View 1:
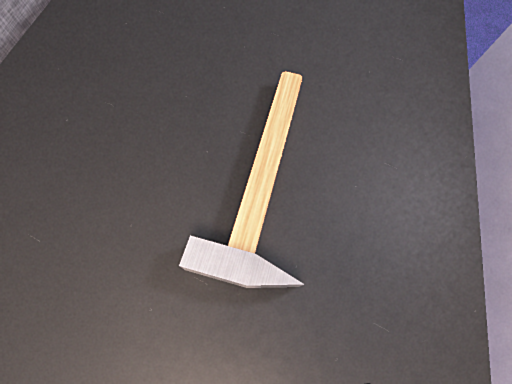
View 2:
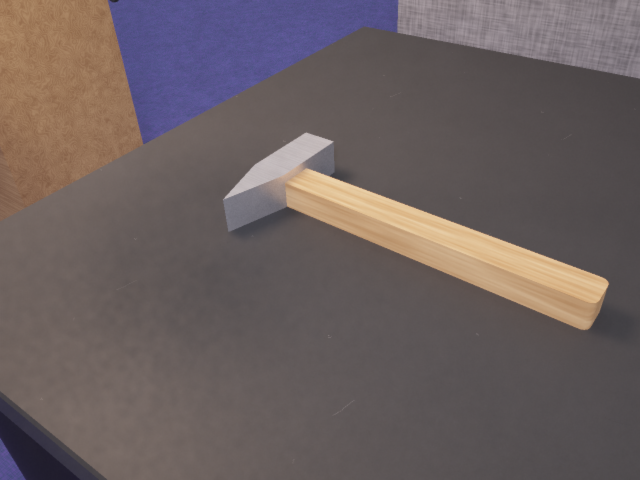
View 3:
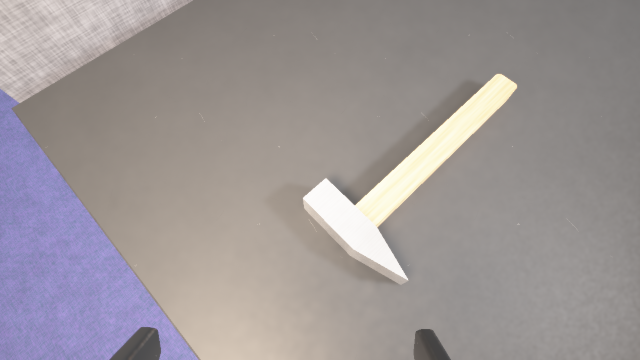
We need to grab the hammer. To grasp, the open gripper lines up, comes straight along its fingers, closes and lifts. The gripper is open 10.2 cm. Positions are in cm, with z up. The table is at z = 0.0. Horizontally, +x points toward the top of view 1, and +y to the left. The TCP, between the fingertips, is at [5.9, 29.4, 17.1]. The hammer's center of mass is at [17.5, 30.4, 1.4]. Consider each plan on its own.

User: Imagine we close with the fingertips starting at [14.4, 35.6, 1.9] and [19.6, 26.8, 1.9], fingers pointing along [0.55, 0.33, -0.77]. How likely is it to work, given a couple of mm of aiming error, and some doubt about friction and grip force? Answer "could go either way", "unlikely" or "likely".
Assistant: could go either way

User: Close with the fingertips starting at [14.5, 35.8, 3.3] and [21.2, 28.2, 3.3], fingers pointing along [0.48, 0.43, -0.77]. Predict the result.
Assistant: It slips out of the fingers as they lift.

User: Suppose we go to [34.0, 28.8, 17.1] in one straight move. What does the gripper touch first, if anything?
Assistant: Nothing

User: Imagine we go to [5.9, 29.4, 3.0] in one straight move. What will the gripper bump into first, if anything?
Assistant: Nothing
